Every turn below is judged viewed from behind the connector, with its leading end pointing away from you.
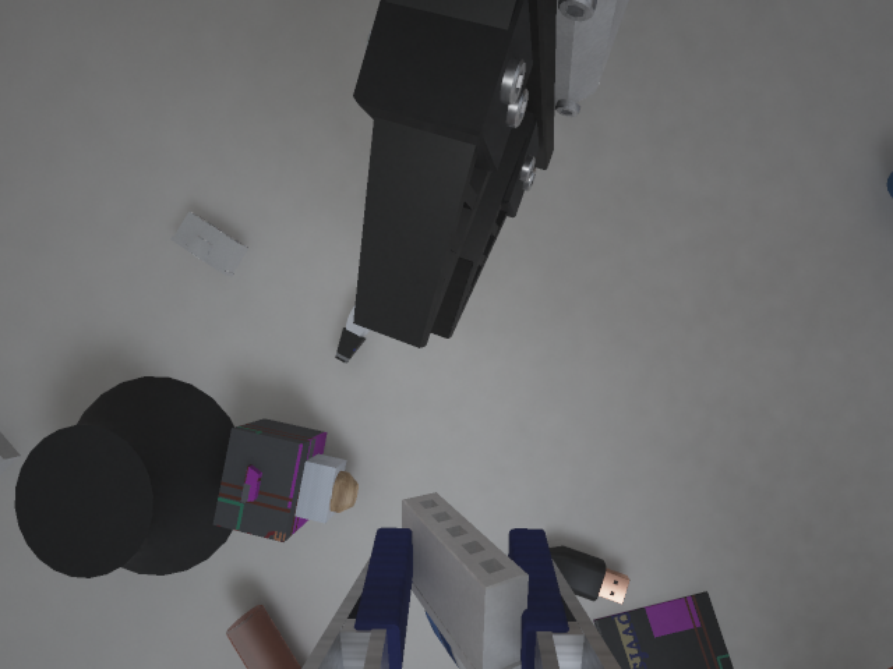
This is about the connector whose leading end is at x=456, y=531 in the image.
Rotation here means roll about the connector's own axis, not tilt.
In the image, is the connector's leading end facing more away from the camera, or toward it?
Toward
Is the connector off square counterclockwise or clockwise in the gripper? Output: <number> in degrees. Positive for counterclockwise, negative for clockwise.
-30.0
